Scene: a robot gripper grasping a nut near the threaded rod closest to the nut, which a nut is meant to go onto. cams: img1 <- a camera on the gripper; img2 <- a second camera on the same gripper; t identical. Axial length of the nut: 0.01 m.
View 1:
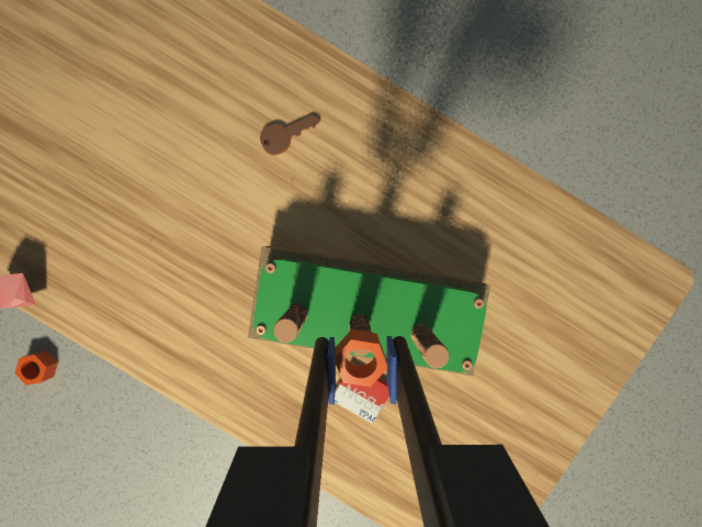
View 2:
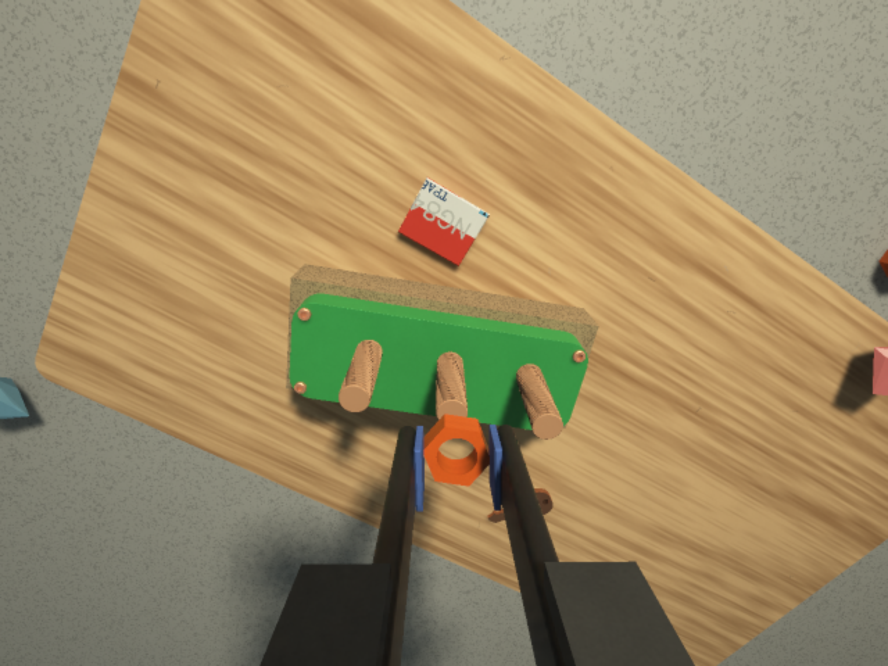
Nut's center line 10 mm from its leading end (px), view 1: (360, 363)
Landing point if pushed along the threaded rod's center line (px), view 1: (359, 341)
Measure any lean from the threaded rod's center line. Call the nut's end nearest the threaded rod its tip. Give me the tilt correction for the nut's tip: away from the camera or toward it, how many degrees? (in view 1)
Away from the camera, 10°
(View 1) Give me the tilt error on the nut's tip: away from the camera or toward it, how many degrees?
Toward the camera, 10°
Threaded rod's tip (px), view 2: (452, 413)
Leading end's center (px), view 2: (456, 442)
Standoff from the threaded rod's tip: 15.8 mm
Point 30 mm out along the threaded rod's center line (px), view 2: (454, 467)
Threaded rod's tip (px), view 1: (361, 343)
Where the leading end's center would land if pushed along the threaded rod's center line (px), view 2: (454, 415)
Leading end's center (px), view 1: (360, 351)
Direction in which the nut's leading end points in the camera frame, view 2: [0.01, -0.23, 0.97]
